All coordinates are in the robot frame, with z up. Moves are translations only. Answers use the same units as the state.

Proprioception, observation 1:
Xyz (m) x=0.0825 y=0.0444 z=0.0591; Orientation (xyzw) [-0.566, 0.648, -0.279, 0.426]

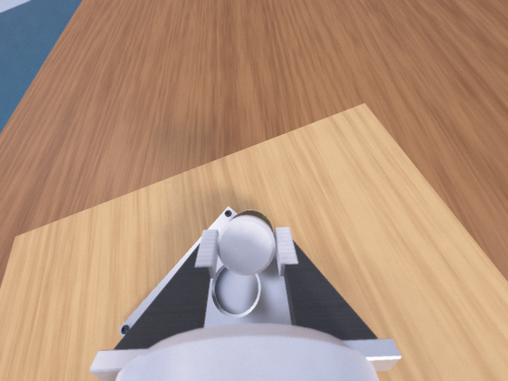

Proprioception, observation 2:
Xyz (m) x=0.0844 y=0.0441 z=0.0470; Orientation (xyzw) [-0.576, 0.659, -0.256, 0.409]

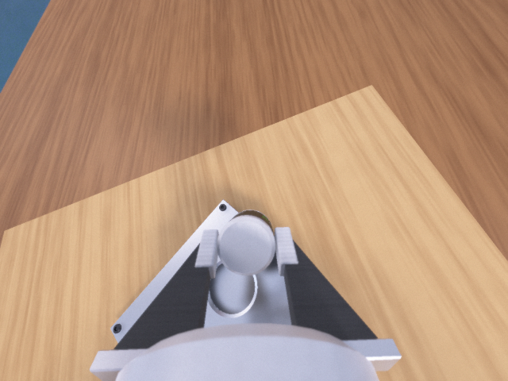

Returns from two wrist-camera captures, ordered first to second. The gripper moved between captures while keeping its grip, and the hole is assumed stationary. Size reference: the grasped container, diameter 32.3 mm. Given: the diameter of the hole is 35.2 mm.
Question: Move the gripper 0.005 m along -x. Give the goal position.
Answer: x=0.0794 y=0.0441 z=0.0470
